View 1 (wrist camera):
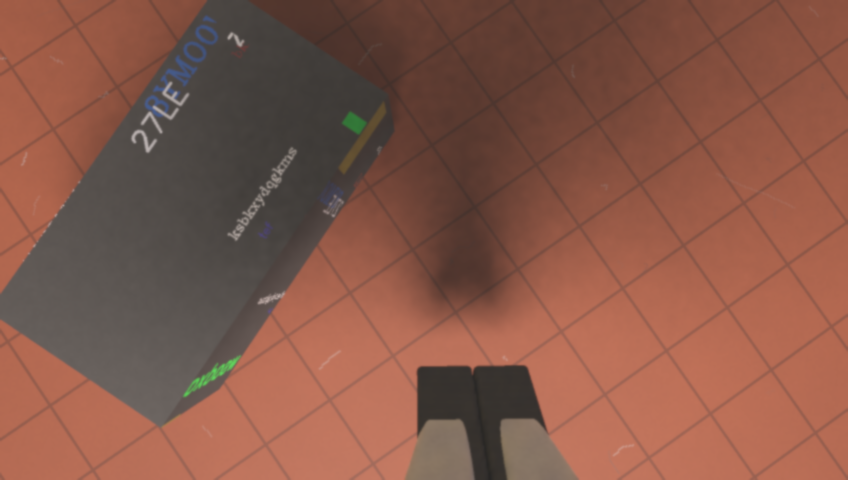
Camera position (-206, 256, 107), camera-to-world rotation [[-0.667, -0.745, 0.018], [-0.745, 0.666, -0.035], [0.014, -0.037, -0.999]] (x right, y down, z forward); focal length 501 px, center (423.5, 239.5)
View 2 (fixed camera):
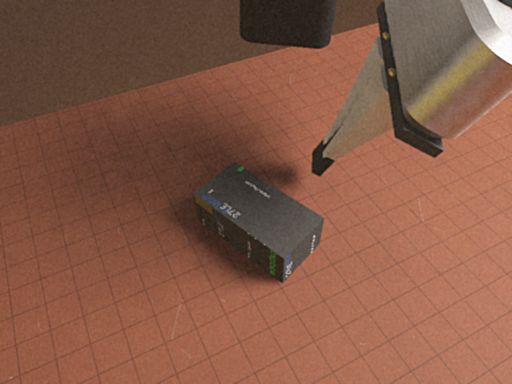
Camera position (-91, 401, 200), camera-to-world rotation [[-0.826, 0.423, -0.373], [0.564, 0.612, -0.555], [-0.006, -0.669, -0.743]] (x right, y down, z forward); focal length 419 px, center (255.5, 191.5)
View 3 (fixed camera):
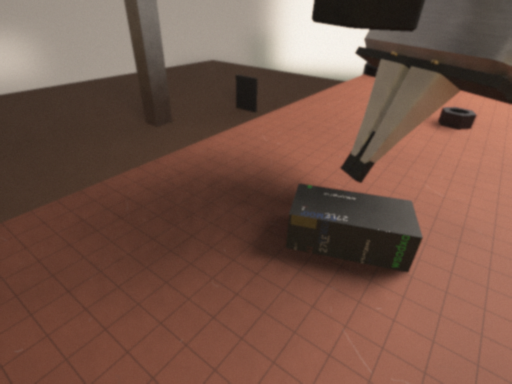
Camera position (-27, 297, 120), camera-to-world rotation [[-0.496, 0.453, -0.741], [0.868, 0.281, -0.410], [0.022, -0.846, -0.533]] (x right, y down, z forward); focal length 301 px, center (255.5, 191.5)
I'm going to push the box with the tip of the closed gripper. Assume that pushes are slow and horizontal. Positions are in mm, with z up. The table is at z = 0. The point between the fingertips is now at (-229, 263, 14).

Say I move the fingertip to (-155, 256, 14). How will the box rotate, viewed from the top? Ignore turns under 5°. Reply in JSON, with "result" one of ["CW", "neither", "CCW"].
{"result": "CCW"}

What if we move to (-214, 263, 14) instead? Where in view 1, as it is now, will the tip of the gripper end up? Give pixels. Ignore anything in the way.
(414, 315)

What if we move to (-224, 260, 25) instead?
(472, 355)

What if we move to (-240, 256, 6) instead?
(527, 384)
